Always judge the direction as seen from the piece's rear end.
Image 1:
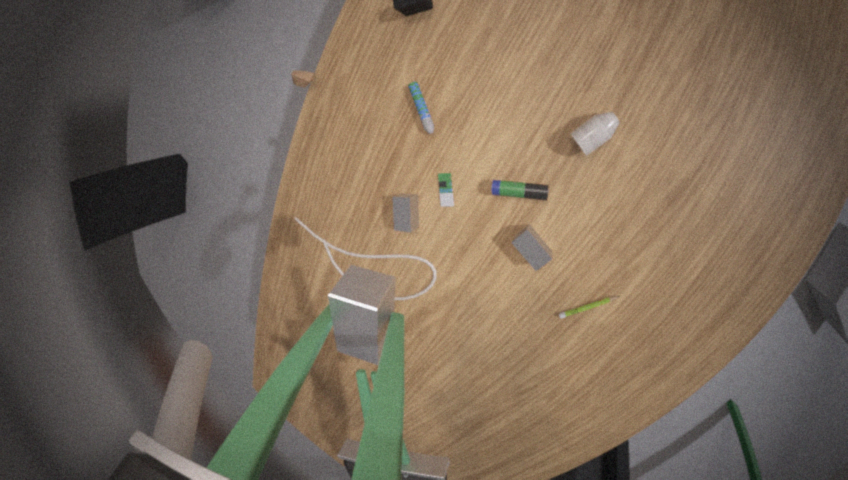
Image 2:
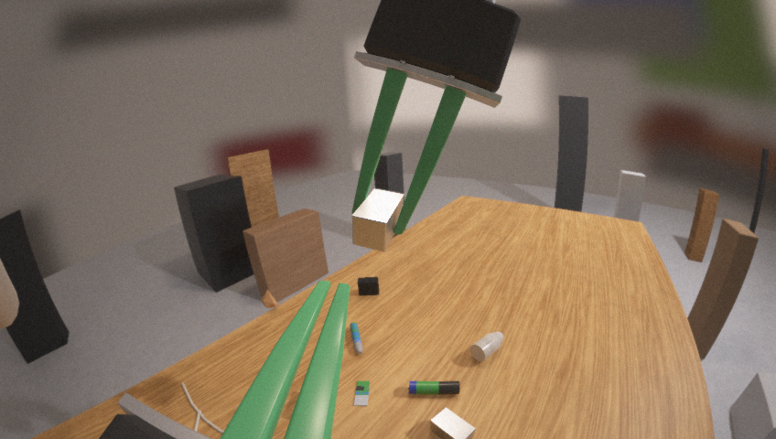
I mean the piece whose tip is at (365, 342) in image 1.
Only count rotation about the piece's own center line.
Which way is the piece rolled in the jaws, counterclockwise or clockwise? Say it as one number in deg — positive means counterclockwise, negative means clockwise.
-12
